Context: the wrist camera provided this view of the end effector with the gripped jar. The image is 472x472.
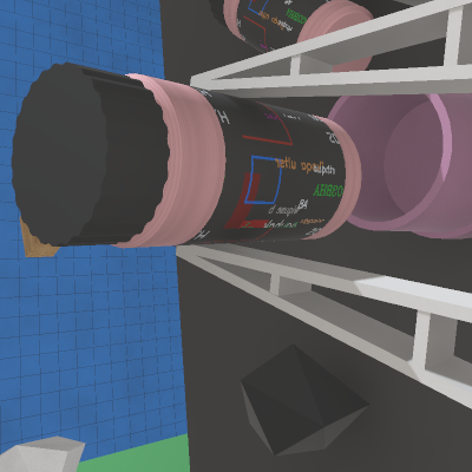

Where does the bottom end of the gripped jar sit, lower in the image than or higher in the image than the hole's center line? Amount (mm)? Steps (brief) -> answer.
Leading end at [312, 178], hole at [378, 150]
Gap along the axis ≈ 19.8 mm
Pushed straight in, it lands at [358, 183]
Its miss has a component of 35.3 px toward the bottom of the picture
Scale that way ≈ 3.52 px/mm
Offset = 35.3 / 3.52 = 10.0 mm
Final answer: 10.0 mm lower
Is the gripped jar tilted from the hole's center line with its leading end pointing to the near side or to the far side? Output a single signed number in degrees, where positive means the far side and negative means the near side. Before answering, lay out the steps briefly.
If it were straight, the gripped jar would be seen about 43° from end-on
It's seen about 35° from end-on
Its back end leans 43 - 35 = 8° to the near side, so its leading end points to the far side
Final answer: 8
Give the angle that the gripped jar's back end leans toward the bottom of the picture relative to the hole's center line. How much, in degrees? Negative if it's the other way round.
0
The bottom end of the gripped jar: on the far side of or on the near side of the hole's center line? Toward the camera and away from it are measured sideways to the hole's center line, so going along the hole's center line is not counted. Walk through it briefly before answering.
Leading end at [312, 178], hole at [378, 150]
Gap along the axis ≈ 19.8 mm
Pushed straight in, it lands at [358, 183]
Its miss has a component of 13.9 px to the far side
Scale that way ≈ 2.82 px/mm
Offset = 13.9 / 2.82 = 4.9 mm
Final answer: Far side
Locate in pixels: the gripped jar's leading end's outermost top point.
[320, 125]
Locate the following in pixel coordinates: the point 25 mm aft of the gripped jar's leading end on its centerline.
[249, 172]
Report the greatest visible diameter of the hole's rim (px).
144
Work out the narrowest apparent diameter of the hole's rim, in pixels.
117
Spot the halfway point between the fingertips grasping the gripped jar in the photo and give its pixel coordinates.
[200, 168]
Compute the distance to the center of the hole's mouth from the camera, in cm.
16.3 cm
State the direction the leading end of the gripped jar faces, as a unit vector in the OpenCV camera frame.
[0.66, 0.03, 0.75]
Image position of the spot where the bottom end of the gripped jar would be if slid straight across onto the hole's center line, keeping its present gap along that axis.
[331, 142]
